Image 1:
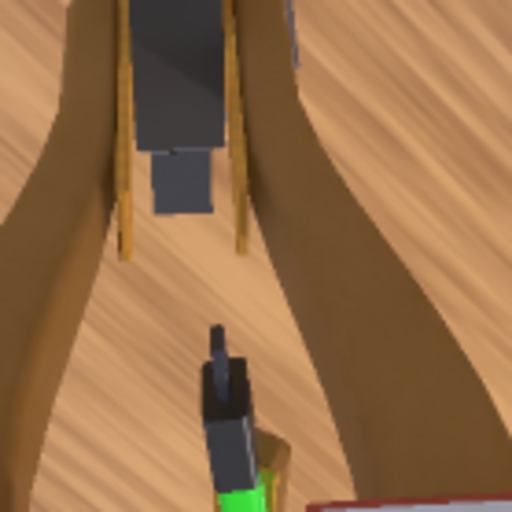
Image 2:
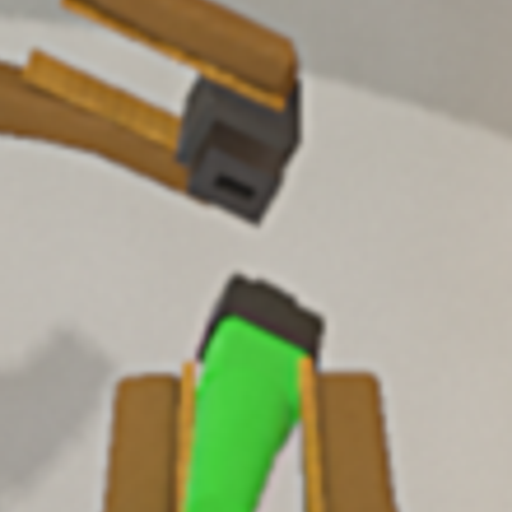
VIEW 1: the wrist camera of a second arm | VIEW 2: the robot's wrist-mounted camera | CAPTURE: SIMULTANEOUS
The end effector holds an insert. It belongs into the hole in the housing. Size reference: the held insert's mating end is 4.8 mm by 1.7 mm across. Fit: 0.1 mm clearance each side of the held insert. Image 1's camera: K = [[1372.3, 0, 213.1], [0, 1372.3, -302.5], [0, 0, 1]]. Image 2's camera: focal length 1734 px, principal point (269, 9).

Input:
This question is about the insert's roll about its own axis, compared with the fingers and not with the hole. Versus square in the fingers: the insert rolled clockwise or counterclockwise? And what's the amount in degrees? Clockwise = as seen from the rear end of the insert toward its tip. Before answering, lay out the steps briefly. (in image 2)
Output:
Across its tip, its midline runs from (253, 282) to (295, 303)
Square in the fingers, that would run from (250, 292) to (297, 293)
So it's rolled about 27° clockwise
So: 27 deg clockwise
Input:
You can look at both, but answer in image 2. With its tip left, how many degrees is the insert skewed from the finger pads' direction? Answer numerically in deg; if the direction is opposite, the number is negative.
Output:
-6
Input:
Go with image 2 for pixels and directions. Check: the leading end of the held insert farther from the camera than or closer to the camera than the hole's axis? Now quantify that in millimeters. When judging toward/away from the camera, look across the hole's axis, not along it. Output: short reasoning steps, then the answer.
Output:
Image 2: tip at (274, 292), hole at (235, 188)
Image 1: tip at (216, 337), hole at (181, 183)
Let g be the gap along the axis, d the offset away from image 2's camera, and s the offset to the right in image 2
s ≈ 4.9 mm
In image 2 it looks 10.2 mm out along the axis: 0.43 g + 0.9 d - 0.03 s = 10.2
In image 1 it looks 18.4 mm out along the axis: 0.75 g - 0.28 d - 0.6 s = 18.4
Solving: g = 27.8 mm, d = -1.8 mm
So: 1.8 mm closer
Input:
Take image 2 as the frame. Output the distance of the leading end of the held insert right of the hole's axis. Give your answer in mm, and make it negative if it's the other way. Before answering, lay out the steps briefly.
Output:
Tip at (274, 292), hole at (235, 188)
Gap along the axis ≈ 27.9 mm
Pushed straight in, it lands at (277, 176)
Its miss has a component of 41.8 px right
Scale that way ≈ 8.54 px/mm
Offset = 41.8 / 8.54 = 4.9 mm
So: 4.9
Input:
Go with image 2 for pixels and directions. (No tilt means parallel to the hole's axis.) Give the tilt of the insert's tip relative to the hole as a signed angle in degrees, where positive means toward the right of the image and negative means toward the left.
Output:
+4°
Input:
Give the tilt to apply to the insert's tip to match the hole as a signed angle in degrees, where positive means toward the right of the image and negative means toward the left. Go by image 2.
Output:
-4°
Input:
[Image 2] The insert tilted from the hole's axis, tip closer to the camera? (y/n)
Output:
no
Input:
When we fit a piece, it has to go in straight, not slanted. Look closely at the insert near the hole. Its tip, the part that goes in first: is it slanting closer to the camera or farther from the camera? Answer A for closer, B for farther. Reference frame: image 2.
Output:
B
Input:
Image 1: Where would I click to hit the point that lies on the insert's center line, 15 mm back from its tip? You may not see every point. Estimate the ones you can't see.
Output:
(232, 436)
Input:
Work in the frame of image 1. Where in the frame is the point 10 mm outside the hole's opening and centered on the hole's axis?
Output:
(184, 250)
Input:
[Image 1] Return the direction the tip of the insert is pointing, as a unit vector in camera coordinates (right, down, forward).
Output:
[-0.14, -0.96, -0.25]
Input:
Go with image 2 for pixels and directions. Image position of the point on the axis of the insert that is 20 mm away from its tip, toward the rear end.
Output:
(255, 366)
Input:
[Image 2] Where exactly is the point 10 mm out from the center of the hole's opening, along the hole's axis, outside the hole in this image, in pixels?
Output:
(231, 226)
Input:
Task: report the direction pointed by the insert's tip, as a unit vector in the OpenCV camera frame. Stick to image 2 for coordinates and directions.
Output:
[0.09, -0.17, 0.98]
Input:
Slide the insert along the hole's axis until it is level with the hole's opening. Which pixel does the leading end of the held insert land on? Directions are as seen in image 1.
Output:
(212, 159)
